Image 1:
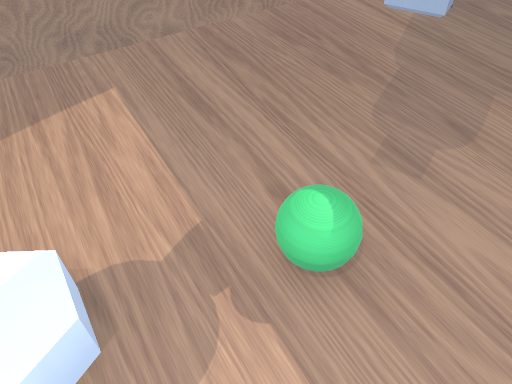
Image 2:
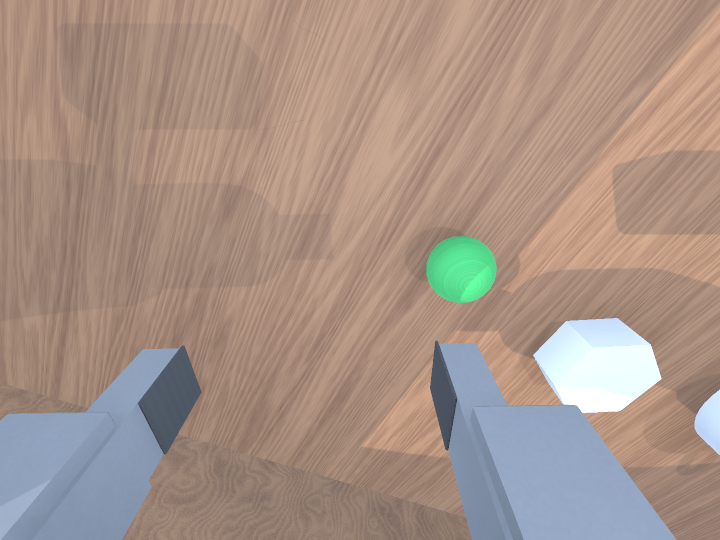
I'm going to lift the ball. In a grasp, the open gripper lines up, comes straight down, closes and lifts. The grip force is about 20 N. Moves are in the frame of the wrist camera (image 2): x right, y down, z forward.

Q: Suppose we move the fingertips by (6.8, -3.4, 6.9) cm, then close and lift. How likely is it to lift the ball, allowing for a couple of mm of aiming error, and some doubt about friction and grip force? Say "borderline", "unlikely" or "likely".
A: borderline
